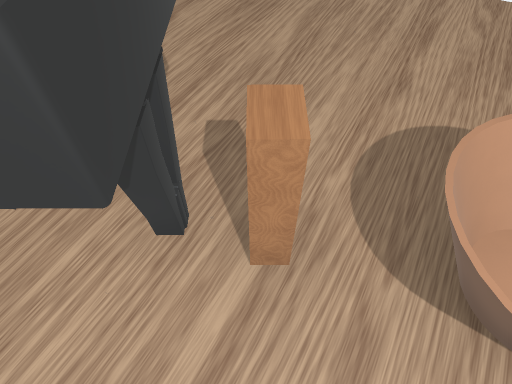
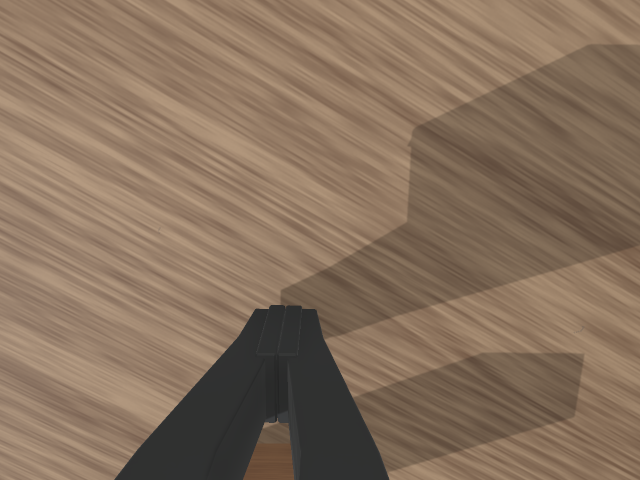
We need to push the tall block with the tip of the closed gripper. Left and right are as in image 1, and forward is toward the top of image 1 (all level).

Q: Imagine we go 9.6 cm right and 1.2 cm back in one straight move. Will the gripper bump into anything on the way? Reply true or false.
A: true
